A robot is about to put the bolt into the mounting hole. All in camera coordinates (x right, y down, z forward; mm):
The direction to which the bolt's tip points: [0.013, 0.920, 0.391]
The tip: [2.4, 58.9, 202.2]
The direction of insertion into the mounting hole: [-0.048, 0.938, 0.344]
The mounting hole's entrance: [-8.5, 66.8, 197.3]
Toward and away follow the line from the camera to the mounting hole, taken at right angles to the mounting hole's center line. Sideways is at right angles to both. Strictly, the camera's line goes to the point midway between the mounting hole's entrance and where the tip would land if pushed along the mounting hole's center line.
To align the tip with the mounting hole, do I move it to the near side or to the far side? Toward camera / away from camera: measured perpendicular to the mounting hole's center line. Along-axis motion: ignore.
Near side
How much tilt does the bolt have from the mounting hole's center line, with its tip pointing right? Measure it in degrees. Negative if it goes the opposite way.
3
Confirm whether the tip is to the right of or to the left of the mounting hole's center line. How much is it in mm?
10 mm right
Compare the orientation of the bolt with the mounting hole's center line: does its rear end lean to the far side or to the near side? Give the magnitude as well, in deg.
3 deg to the near side
